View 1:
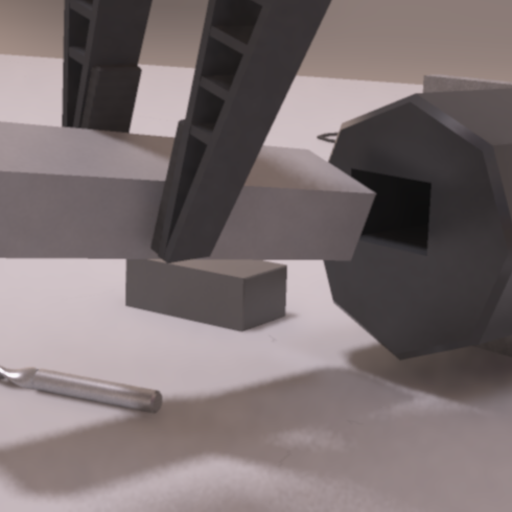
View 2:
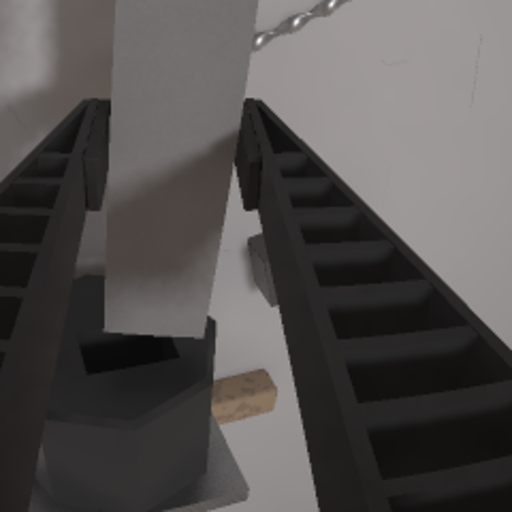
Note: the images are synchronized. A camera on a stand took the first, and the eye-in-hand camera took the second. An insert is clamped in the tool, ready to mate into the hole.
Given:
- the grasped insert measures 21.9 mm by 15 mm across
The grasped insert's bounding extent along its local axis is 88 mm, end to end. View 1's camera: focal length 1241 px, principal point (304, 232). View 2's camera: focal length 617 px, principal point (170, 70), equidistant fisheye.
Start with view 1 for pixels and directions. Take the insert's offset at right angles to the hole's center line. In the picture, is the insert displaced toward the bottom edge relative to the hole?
No
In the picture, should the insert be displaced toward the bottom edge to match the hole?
Yes
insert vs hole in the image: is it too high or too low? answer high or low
high
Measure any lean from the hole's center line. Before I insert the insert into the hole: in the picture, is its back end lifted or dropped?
Lifted
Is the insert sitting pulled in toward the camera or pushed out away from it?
Pushed out away from the camera, 6.0 mm.
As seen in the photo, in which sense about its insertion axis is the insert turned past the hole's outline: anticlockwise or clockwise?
clockwise
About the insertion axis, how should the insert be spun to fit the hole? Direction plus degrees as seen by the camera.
CCW 17°
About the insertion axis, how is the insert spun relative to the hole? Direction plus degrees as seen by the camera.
CW 17°
